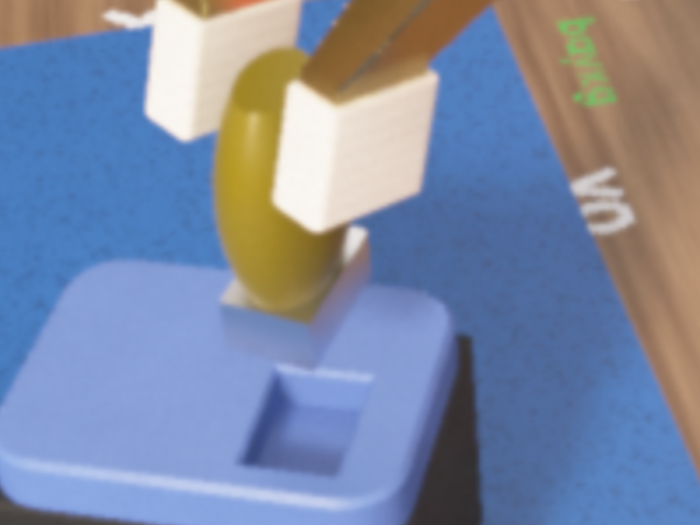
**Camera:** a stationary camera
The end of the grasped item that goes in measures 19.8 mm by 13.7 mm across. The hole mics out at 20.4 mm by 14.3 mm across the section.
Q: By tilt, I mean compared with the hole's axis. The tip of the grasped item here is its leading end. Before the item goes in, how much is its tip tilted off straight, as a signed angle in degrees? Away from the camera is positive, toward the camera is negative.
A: +5°

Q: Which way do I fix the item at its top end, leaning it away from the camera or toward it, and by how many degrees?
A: Away from the camera, 5°

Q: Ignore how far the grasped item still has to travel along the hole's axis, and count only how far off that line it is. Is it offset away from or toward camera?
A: Away

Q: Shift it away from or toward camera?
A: Toward

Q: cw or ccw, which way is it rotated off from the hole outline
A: cw

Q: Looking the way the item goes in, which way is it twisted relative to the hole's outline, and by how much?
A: Clockwise, 10°

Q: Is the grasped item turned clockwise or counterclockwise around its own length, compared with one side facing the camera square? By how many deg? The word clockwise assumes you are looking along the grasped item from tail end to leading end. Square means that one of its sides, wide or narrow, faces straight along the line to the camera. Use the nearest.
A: Clockwise, 30°

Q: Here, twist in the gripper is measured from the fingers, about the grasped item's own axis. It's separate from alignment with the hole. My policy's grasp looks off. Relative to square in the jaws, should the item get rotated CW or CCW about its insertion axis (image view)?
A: CW

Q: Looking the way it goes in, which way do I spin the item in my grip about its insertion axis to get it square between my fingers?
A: Clockwise

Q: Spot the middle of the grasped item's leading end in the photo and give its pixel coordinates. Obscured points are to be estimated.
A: (300, 315)

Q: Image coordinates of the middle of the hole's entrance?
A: (306, 419)

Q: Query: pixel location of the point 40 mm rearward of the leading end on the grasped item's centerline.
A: (274, 101)

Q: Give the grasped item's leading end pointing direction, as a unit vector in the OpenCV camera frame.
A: [0.07, 0.79, 0.62]

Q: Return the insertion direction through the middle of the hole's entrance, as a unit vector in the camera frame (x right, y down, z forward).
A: [0.07, 0.84, 0.54]

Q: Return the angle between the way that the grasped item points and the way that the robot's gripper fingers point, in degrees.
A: 15°

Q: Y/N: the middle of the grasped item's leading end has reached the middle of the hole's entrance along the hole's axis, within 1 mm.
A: No

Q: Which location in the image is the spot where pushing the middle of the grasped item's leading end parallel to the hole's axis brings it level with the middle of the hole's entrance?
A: (310, 410)

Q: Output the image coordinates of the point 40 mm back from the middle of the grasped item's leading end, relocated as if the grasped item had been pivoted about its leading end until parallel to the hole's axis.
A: (274, 84)
